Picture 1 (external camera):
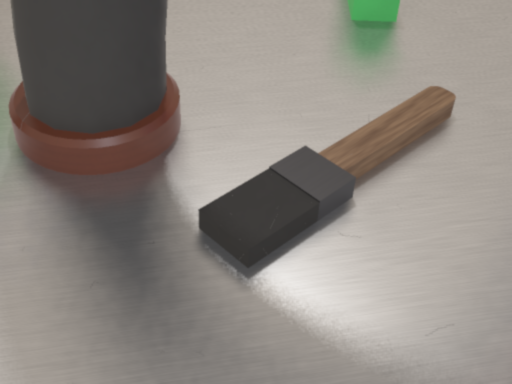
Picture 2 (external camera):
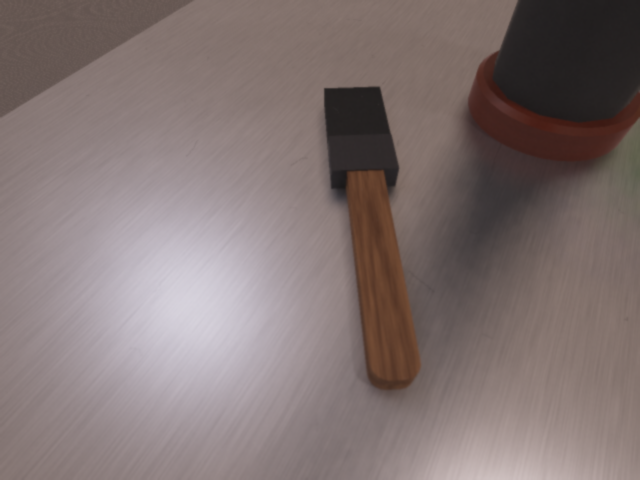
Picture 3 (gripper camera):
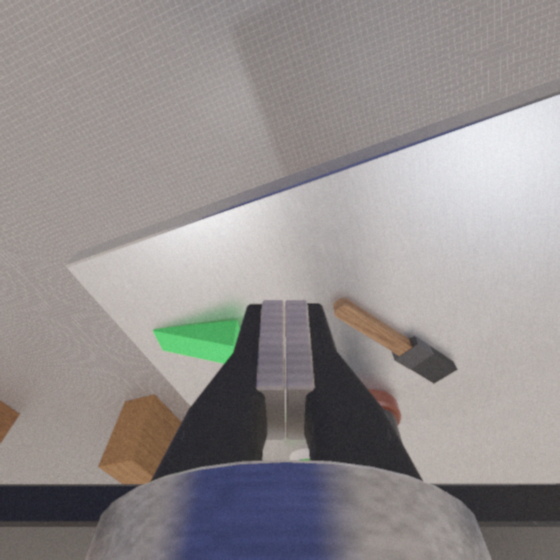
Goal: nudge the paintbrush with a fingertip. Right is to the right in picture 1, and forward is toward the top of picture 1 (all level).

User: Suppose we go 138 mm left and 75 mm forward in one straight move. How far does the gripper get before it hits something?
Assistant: All the way
